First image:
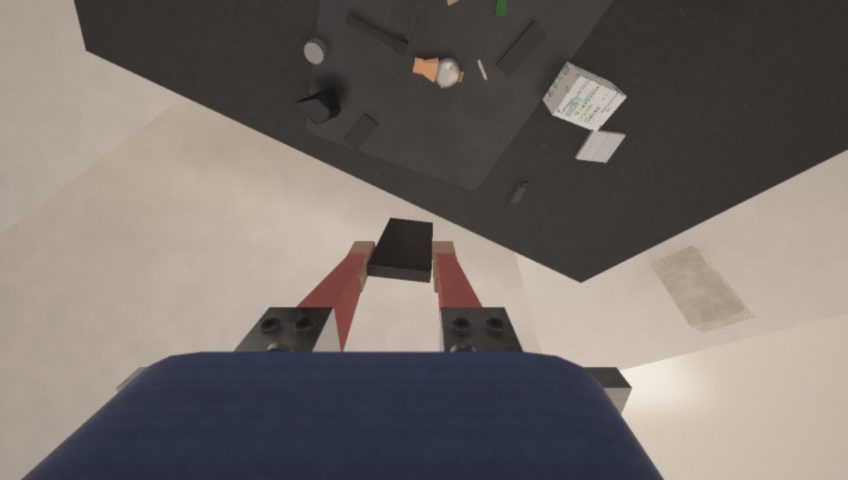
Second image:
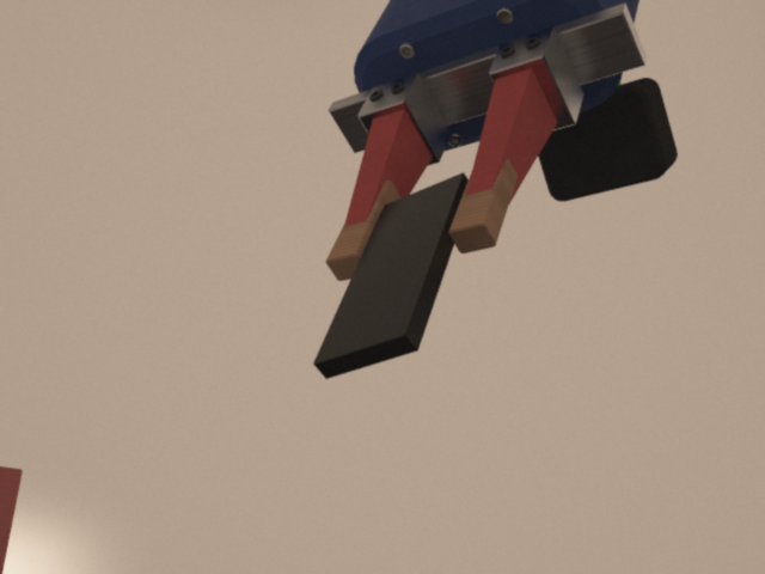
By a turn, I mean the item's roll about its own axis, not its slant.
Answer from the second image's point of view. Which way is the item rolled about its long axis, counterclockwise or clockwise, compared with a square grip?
counterclockwise
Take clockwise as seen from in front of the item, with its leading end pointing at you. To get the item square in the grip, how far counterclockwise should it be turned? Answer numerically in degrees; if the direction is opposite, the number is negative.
-6
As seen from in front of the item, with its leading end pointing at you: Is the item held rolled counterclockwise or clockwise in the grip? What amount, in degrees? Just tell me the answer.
6 deg counterclockwise
